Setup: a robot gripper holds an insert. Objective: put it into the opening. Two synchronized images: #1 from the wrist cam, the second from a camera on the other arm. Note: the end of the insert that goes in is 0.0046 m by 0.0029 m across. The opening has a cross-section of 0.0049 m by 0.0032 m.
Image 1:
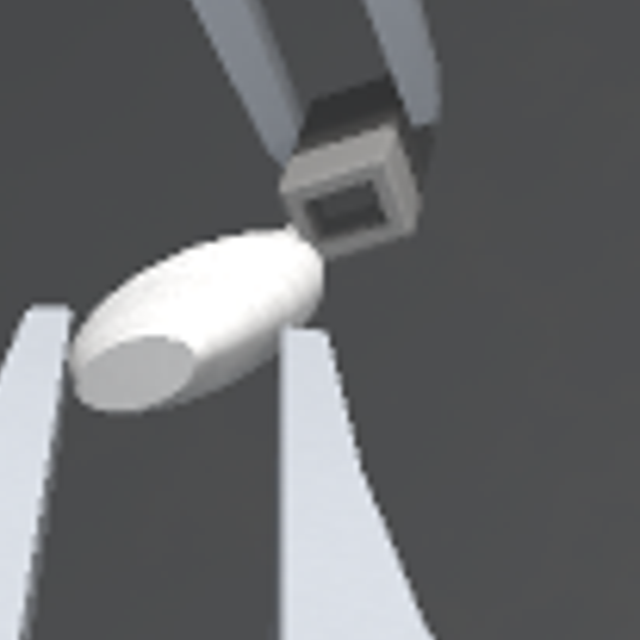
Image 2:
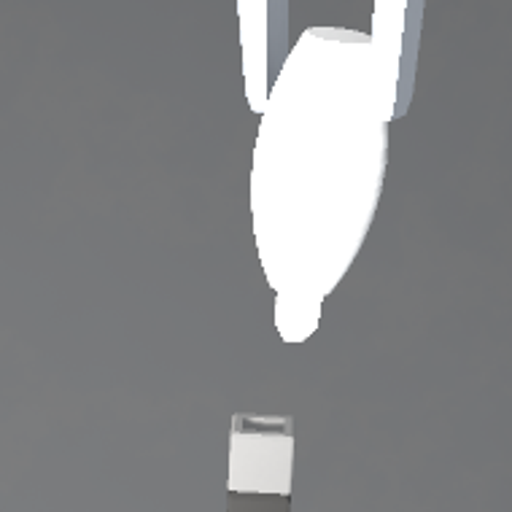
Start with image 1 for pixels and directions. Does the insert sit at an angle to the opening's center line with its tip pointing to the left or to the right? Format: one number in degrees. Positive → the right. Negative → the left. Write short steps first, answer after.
Tip at [276, 252]
30 mm back along its center line: [154, 357]
If it were straight, that would be at [217, 418]
The difference has a component of 78.0 px to the left
At about 19.19 px/mm, that's 78.0 / 19.19 = 4.1 mm
Its rear end leans asin(4.1 / 30) = 8° that way, so its tip points to the right
Final answer: 8
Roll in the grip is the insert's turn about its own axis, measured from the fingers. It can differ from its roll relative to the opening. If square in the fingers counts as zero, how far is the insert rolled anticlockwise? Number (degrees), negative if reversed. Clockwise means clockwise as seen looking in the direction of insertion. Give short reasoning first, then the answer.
Across its tip, its midline runs from [273, 242] to [280, 261]
Square in the fingers, that would run from [277, 242] to [275, 262]
So it's rolled about 25° anticlockwise
Final answer: 25
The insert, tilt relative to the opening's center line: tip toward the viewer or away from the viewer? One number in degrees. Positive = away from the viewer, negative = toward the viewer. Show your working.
Tip at [276, 252]
30 mm back along its center line: [154, 357]
If it were straight, that would be at [217, 418]
The difference has a component of 35.9 px toward the viewer
At about 17.99 px/mm, that's 35.9 / 17.99 = 2.0 mm
Its rear end leans asin(2.0 / 30) = 4° that way, so its tip points away from the viewer
Final answer: 4
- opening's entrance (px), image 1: [344, 213]
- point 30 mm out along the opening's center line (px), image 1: [298, 363]
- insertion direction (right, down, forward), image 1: [0.13, -0.34, 0.93]
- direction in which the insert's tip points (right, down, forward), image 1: [0.24, -0.23, 0.94]
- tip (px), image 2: [292, 338]
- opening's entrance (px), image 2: [263, 424]
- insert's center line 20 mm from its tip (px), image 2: [318, 171]
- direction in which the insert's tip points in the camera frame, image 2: [-0.11, 0.74, 0.67]
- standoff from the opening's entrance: 11.9 mm
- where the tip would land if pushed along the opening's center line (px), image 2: [285, 433]
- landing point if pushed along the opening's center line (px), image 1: [295, 198]
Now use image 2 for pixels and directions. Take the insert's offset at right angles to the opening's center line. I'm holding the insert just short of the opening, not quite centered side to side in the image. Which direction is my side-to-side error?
Rightward.
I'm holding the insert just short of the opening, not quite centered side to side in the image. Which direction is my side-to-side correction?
Leftward.
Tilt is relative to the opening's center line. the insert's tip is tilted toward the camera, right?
no
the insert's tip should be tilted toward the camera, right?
yes
